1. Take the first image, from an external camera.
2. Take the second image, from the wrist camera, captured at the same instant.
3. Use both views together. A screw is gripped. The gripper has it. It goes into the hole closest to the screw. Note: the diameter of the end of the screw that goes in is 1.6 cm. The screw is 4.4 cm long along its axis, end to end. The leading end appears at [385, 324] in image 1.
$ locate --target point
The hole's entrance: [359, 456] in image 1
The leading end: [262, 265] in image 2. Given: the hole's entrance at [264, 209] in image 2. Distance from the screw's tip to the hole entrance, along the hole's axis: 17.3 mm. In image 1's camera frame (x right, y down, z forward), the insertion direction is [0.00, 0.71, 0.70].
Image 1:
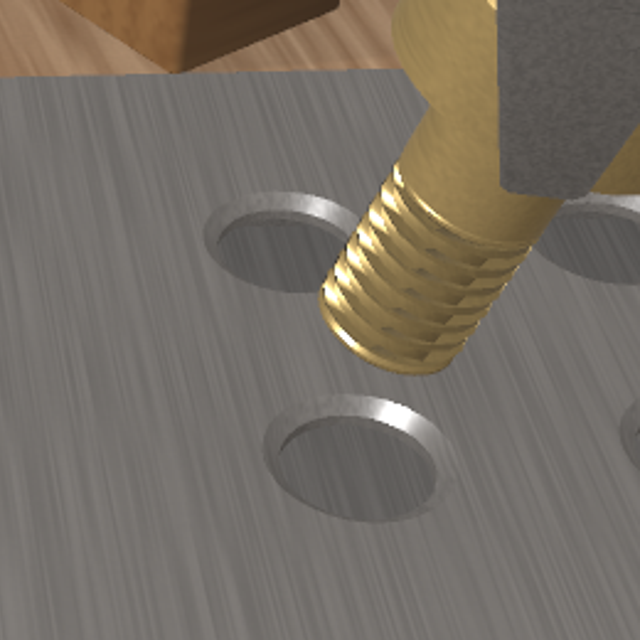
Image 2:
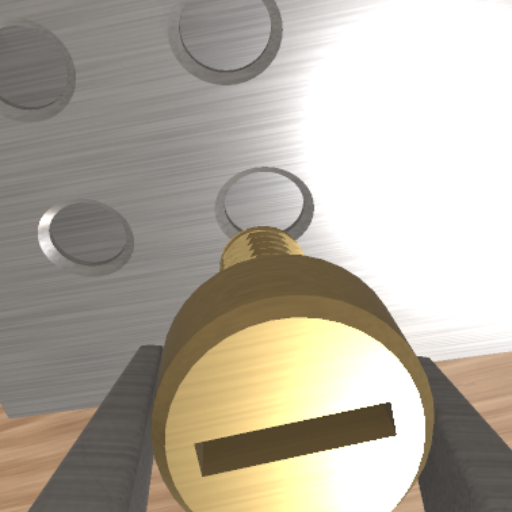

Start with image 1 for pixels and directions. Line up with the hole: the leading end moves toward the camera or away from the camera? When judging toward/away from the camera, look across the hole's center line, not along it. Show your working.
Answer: Image 1: leading end at [385, 324], hole at [359, 456]
Image 2: leading end at [262, 265], hole at [264, 209]
Let g be the gap along the axis, d the offset away from image 1's camera, and s the offset to the right in image 1
s ≈ -0.5 mm
In image 1 it looks 13.8 mm out along the axis: 0.76 g + 0.65 d = 13.8
In image 2 it looks -1.0 mm across the axis (right is positive): -0.97 d + 0.22 s = -1.0
Solving: g = 17.4 mm, d = 0.9 mm
Answer: toward
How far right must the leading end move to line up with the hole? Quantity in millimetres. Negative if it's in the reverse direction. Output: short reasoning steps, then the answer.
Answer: Leading end at [385, 324], hole at [359, 456]
Gap along the axis ≈ 17.3 mm
Pushed straight in, it lands at [356, 450]
Its miss has a component of 4.7 px left
Scale that way ≈ 9.45 px/mm
Offset = 4.7 / 9.45 = 0.5 mm
Answer: 0.5
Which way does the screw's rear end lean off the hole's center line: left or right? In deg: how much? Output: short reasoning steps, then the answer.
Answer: Leading end at [385, 324]
20 mm back along its center line: [481, 177]
If it were straight, that would be at [423, 159]
The difference has a component of 60.9 px right
At about 10.72 px/mm, that's 60.9 / 10.72 = 5.7 mm
Its rear end leans asin(5.7 / 20) = 17° that way, so its leading end points left
Answer: 17° right
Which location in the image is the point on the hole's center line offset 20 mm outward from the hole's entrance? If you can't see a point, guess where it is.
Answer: [394, 309]
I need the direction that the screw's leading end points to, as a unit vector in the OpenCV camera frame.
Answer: [-0.27, 0.62, 0.74]
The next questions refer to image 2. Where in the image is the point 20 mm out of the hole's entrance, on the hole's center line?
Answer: [268, 274]
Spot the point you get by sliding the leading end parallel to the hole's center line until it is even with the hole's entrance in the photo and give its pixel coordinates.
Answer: [259, 211]
